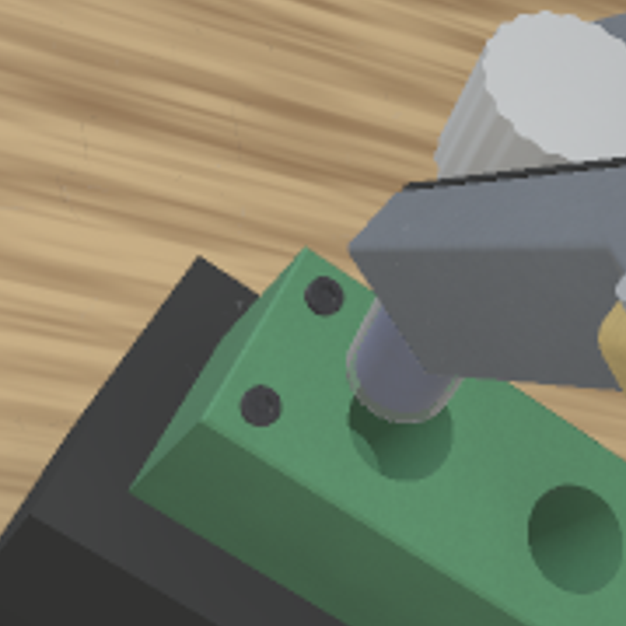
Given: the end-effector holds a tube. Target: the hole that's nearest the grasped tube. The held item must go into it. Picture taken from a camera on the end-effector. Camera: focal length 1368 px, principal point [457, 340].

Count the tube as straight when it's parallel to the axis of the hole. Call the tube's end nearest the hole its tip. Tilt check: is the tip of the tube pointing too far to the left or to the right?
right
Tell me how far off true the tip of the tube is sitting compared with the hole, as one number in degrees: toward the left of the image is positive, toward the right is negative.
-7°
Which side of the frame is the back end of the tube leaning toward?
Left
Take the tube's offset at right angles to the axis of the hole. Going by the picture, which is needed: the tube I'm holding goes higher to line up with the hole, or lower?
lower
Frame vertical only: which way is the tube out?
Toward the top
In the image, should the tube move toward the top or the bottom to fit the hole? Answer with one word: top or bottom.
bottom
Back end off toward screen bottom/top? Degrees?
Toward screen top, 9°
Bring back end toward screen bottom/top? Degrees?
Toward screen bottom, 9°
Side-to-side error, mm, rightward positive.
-4.6 mm
